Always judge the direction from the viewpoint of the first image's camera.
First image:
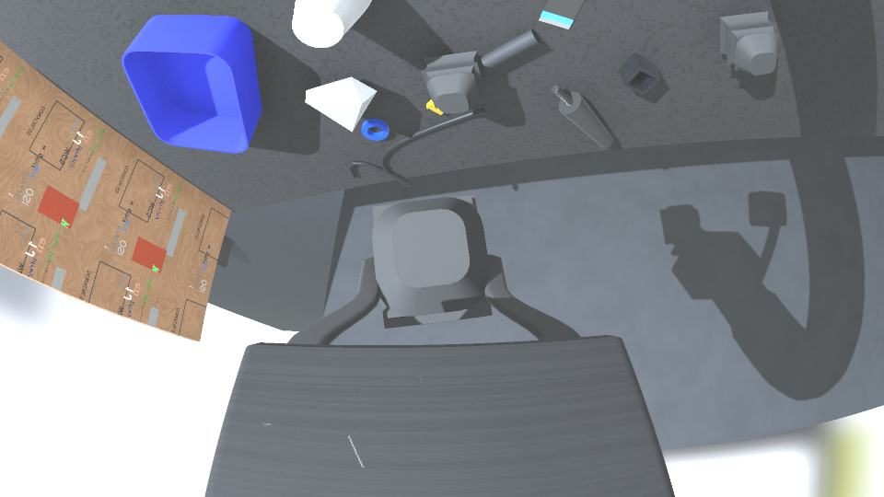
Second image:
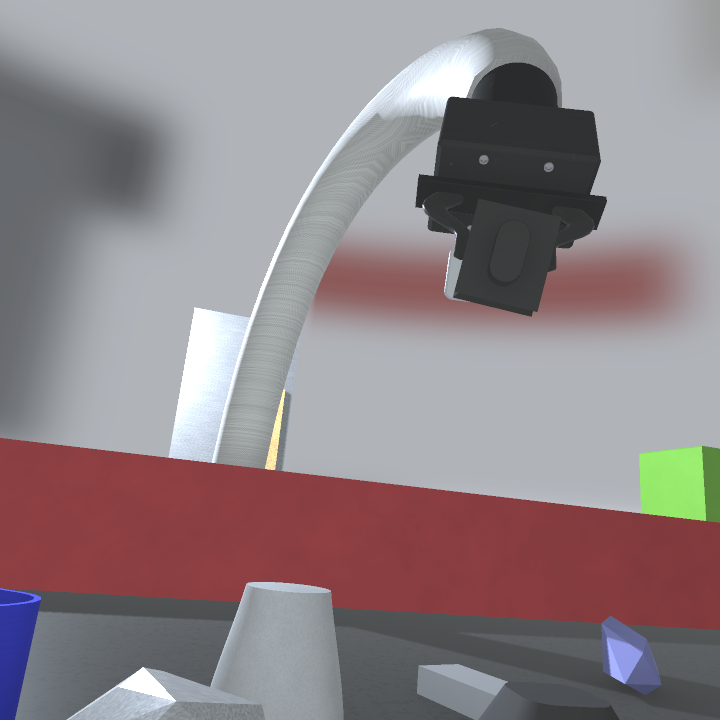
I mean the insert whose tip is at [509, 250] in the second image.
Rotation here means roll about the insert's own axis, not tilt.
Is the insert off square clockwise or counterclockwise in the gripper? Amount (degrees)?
counterclockwise, 6°
